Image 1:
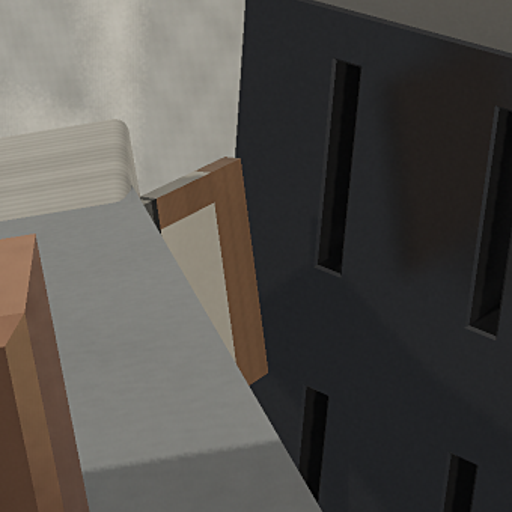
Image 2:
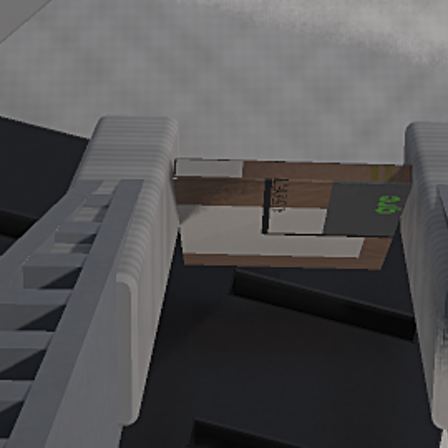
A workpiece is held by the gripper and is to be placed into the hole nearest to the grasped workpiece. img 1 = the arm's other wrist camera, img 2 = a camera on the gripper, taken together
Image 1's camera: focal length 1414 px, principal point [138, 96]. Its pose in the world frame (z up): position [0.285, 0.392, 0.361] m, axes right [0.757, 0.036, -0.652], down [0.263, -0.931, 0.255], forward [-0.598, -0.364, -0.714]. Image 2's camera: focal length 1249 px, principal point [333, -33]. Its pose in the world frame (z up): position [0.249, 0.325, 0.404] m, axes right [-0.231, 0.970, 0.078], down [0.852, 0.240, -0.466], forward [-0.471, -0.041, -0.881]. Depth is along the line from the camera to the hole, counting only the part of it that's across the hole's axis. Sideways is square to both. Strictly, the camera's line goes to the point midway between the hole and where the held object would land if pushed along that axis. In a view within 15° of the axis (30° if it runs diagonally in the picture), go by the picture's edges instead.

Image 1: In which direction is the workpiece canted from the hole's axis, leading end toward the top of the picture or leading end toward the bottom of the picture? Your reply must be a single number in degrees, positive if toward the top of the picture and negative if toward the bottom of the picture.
0
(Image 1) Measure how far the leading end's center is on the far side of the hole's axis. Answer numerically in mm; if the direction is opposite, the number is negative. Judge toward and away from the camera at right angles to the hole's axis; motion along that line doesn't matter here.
4.8
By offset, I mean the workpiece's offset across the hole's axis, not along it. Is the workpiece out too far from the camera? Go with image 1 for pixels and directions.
Yes
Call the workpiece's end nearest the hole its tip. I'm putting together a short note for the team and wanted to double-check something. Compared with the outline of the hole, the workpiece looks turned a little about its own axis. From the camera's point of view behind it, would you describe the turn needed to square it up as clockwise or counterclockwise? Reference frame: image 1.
Clockwise
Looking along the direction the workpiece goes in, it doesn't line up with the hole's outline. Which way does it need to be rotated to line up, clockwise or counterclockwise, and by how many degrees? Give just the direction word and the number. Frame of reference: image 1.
clockwise 13
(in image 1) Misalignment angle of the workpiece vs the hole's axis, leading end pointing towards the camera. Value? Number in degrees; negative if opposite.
1
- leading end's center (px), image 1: [248, 265]
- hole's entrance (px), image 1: [336, 170]
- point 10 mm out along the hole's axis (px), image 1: [284, 197]
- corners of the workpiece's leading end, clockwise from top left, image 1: [225, 156], [241, 157], [269, 371], [254, 368]
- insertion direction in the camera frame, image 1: [0.65, -0.25, 0.71]
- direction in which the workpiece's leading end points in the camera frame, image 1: [0.66, -0.26, 0.70]
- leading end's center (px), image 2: [283, 259]
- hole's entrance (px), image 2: [324, 305]
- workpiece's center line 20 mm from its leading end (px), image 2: [289, 208]
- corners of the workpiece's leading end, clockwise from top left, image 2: [185, 248], [380, 253], [380, 269], [184, 265]
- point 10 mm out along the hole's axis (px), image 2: [329, 287]
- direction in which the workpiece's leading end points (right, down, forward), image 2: [-0.07, 0.48, 0.87]
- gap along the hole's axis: 14.9 mm
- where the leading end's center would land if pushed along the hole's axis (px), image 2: [278, 288]
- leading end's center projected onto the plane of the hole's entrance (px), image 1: [326, 220]
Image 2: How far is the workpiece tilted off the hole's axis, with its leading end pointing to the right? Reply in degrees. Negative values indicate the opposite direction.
0
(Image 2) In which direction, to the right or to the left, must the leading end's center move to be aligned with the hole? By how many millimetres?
right, 6.1 mm
